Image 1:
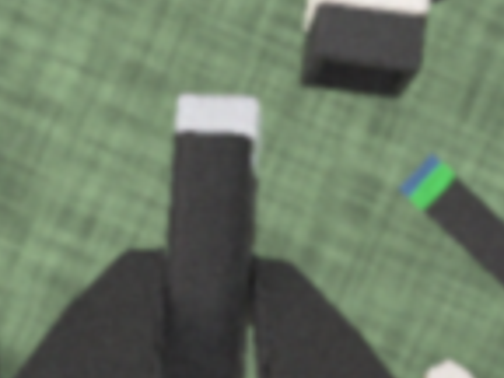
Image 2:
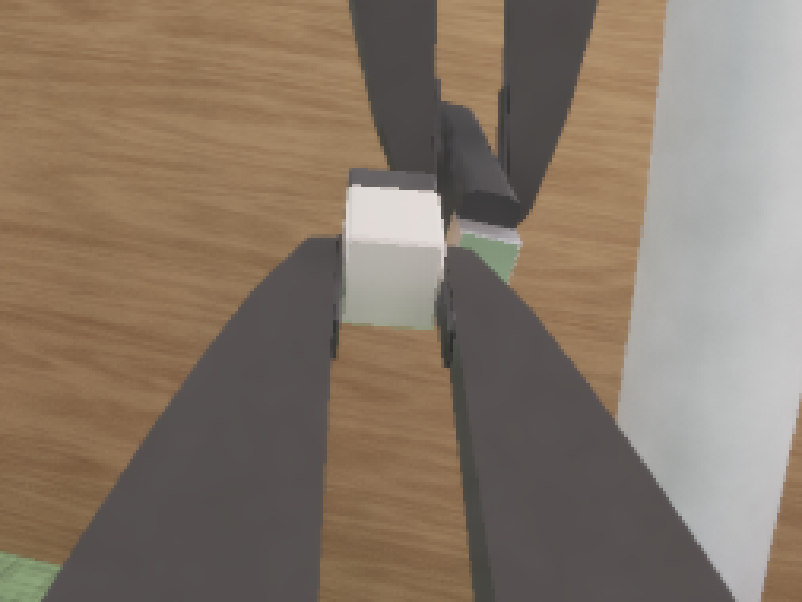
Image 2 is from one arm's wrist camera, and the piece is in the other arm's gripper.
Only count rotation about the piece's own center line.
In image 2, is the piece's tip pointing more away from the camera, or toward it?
toward

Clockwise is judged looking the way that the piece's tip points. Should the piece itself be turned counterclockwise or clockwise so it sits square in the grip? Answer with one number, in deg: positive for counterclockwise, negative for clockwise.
-9.5

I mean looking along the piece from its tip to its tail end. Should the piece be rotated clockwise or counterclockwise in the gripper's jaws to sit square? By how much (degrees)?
counterclockwise, 9.5°
